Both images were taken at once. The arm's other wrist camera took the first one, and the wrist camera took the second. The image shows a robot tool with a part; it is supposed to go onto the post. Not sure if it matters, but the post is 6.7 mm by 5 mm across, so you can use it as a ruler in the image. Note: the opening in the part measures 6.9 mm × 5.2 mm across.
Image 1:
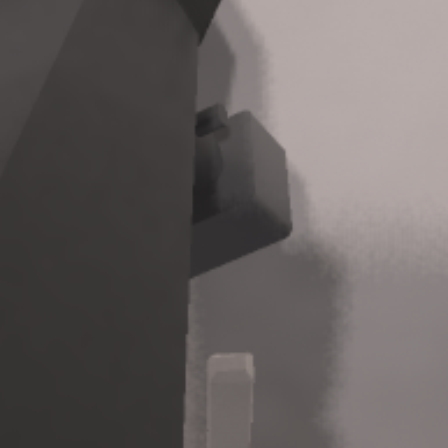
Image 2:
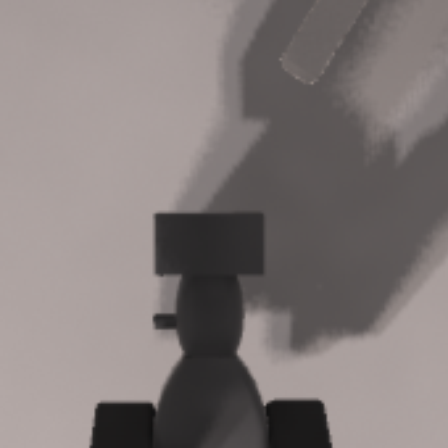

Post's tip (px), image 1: (231, 363)
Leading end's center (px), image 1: (234, 214)
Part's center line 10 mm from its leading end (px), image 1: (194, 175)
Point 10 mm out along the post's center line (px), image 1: (232, 324)
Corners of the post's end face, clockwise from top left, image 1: (215, 355), (246, 353), (247, 370), (215, 373)
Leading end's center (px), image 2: (208, 212)
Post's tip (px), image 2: (295, 76)
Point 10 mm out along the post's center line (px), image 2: (260, 131)
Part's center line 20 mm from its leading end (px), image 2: (209, 333)
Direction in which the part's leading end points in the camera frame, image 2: [-0.01, -0.99, -0.15]
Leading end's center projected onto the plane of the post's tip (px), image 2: (290, 79)
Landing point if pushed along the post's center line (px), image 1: (231, 318)

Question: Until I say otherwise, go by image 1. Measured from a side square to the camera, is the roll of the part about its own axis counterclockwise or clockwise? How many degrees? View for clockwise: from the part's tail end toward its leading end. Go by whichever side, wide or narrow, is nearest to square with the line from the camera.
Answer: 32.1° clockwise

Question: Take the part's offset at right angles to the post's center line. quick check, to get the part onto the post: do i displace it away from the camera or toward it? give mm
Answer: toward the camera, 7.8 mm

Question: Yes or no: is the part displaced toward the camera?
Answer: No

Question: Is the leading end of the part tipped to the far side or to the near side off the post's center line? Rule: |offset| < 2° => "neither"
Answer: Far side

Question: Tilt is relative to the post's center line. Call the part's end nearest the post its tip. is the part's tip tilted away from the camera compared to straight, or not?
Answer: yes
